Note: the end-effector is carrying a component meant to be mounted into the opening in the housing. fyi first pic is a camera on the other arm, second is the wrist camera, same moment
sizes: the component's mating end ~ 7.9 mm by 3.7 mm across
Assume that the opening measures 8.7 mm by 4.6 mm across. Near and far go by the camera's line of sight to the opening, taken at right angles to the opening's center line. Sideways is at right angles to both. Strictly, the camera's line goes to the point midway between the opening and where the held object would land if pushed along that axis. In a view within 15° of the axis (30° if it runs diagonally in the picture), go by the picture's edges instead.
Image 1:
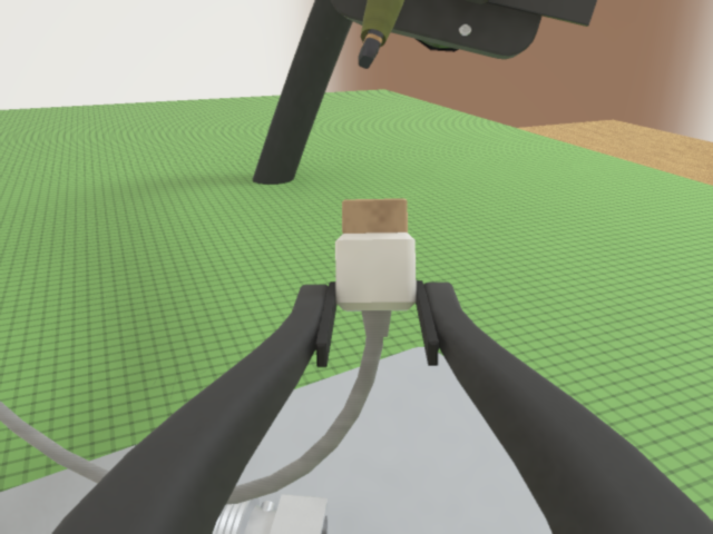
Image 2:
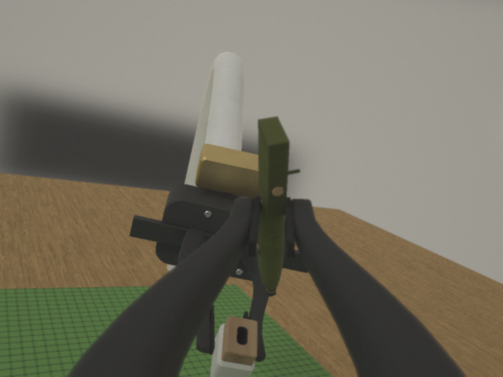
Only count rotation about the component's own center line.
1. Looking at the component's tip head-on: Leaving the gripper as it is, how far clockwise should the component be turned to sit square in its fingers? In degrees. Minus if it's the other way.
-17
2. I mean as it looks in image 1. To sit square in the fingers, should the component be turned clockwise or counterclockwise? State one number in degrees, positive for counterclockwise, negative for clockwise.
17
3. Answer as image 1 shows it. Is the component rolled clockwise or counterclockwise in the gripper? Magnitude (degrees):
Clockwise, 17°
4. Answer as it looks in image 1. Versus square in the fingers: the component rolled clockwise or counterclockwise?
Clockwise
